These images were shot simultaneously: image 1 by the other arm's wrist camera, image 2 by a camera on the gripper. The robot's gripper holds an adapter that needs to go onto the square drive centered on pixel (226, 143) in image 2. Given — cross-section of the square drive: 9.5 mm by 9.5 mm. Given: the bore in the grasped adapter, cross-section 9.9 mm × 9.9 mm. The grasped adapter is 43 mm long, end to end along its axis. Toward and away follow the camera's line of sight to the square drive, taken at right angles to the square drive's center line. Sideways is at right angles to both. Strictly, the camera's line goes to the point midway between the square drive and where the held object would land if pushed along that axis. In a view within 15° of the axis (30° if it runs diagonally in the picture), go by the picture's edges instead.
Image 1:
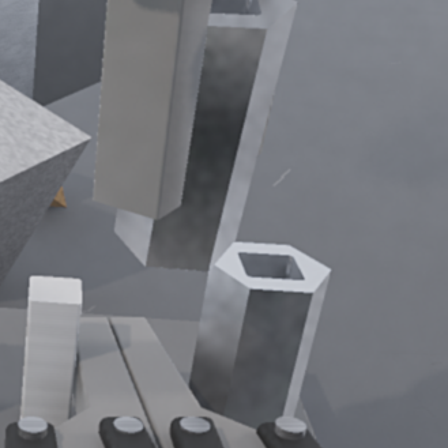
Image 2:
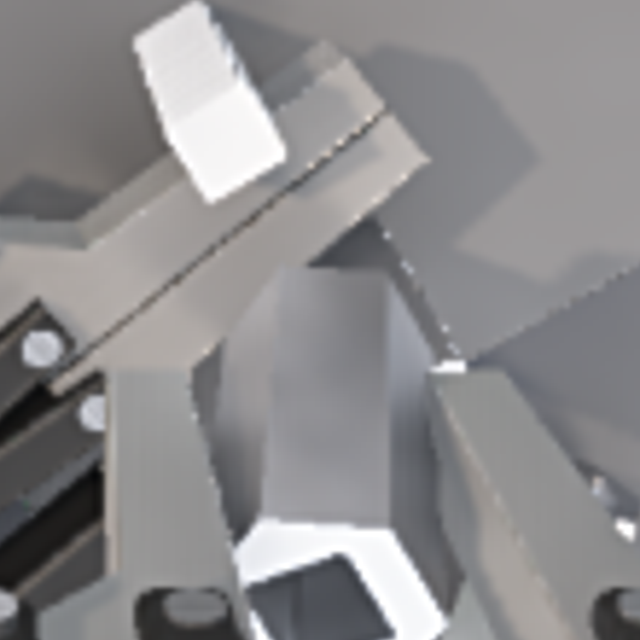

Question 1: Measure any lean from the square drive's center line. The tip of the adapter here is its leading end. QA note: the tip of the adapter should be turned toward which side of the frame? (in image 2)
Left
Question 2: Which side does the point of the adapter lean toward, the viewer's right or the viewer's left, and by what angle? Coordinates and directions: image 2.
The viewer's right, 13°
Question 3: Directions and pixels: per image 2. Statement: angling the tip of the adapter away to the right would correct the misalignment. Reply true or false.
false
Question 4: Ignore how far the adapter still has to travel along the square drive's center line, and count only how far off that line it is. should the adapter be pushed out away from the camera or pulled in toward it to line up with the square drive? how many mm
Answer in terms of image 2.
pulled in toward the camera, 20 mm
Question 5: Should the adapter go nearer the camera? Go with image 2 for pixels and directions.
Yes
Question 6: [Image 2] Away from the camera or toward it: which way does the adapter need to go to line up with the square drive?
toward
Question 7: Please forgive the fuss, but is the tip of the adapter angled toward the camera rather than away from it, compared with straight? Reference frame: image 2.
Yes
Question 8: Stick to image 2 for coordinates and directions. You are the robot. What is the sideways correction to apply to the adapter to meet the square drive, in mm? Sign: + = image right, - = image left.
-1 mm
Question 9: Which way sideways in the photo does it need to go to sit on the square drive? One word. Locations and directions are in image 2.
left
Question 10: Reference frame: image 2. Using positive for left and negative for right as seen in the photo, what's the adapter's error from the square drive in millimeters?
-1 mm
